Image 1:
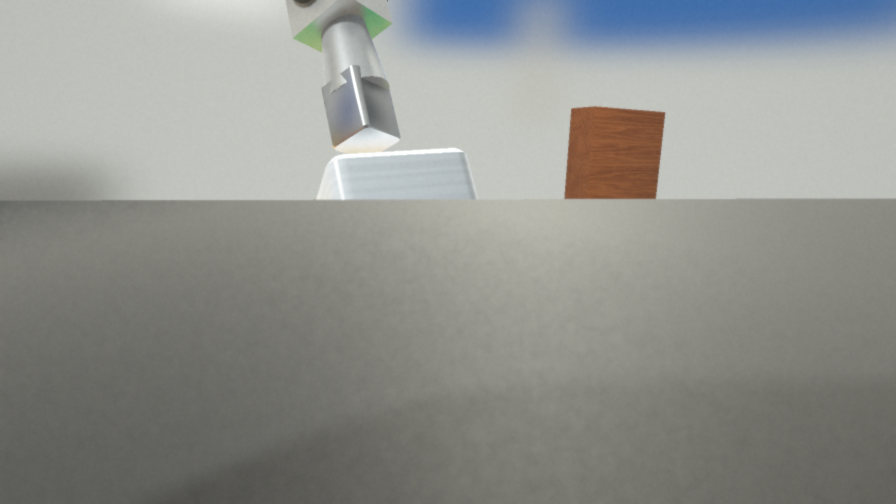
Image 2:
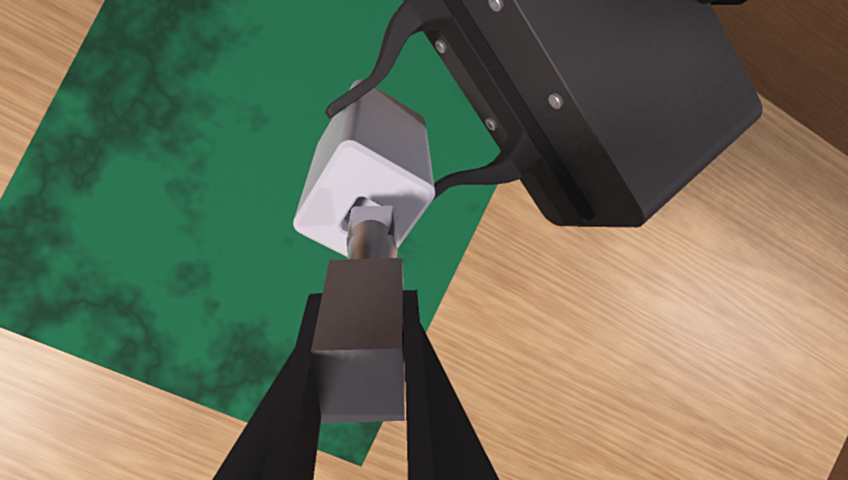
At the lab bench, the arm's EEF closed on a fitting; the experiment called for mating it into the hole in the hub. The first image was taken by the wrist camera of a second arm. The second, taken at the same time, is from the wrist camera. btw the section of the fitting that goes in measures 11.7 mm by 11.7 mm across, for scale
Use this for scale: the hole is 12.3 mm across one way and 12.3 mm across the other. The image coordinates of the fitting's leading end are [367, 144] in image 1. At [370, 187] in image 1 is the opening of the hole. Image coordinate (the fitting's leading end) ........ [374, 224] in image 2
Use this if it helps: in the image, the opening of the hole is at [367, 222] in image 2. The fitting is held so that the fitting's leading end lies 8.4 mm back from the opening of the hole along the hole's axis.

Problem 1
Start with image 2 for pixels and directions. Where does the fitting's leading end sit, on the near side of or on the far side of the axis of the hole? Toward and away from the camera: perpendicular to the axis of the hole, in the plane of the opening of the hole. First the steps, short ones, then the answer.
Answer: Image 2: tip at [374, 224], hole at [367, 222]
Image 1: tip at [367, 144], hole at [370, 187]
Let g be the gap along the axis, d the offset away from image 2's camera, and s the offset to the right in image 2
s ≈ 1.9 mm
In image 2 it looks 0.4 mm out along the axis: 0.49 g + 0.87 d - 0.01 s = 0.4
In image 1 it looks 9.5 mm out along the axis: 0.93 g - 0.27 d + 0.25 s = 9.5
Solving: g = 8.5 mm, d = -4.3 mm
Final answer: Near side

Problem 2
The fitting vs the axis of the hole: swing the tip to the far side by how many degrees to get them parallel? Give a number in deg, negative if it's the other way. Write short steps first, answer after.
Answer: Tip at [374, 224]
50 mm back along its center line: [363, 354]
If it were straight, that would be at [366, 351]
The difference has a component of 3.1 px to the far side
At about 3.97 px/mm, that's 3.1 / 3.97 = 0.8 mm
Its tail end leans asin(0.8 / 50) = 1° that way, so its tip points to the near side
Final answer: 1

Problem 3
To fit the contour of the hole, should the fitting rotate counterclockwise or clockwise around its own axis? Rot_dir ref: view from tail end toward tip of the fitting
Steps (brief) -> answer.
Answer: Across its tip, its midline runs from [353, 224] to [395, 223]
Matched to the hole, that would run from [356, 214] to [392, 233]
So it's rolled about 34° counterclockwise
Final answer: Clockwise

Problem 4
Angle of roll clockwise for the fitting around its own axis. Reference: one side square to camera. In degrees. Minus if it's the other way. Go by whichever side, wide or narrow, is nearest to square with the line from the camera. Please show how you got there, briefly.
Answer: Across its tip, its midline runs from [353, 224] to [395, 223]
Square to the camera, that would run from [353, 222] to [395, 226]
So it's rolled about 7° counterclockwise
Final answer: -7

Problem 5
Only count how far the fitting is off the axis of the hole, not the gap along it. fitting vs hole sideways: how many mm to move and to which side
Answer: 1.9 mm, left
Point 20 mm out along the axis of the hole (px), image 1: [353, 109]
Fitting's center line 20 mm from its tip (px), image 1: [351, 67]
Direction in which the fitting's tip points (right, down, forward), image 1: [0.23, 0.94, -0.25]
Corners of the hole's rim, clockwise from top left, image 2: [359, 195], [397, 216], [375, 247], [337, 228]
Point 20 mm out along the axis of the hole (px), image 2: [364, 260]
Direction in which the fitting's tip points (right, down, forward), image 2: [-0.03, -0.52, 0.85]
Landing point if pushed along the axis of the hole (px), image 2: [375, 209]
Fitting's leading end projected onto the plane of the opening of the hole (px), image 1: [374, 178]

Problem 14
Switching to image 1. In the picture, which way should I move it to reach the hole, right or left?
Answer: left

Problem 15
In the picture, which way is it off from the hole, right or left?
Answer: right

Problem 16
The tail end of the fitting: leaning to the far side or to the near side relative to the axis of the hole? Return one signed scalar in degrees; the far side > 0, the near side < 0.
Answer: 1

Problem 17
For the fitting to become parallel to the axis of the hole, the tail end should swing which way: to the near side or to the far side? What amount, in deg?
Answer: 1° to the near side
